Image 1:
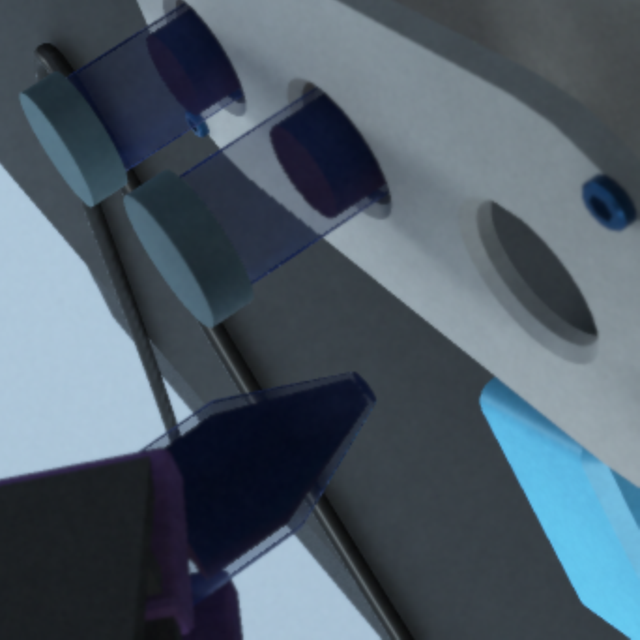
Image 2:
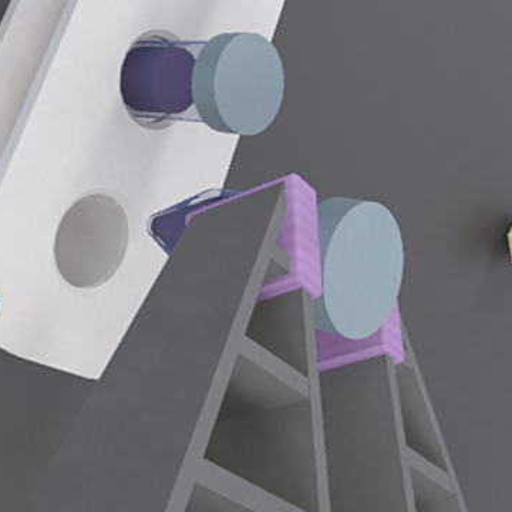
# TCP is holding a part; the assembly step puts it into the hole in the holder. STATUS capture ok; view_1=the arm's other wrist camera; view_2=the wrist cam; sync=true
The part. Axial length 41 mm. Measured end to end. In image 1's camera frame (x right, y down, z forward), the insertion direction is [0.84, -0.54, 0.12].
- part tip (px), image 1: (364, 387)
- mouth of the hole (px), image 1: (525, 280)
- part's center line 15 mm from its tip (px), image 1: (238, 475)
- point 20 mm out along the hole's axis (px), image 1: (353, 398)
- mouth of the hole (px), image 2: (97, 242)
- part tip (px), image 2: (154, 224)
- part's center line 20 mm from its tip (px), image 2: (245, 244)
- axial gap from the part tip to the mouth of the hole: 17.1 mm
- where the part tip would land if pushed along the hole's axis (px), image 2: (88, 211)
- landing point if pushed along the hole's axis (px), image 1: (505, 290)
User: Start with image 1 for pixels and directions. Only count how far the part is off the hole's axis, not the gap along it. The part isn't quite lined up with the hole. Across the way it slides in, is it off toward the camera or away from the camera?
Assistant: away
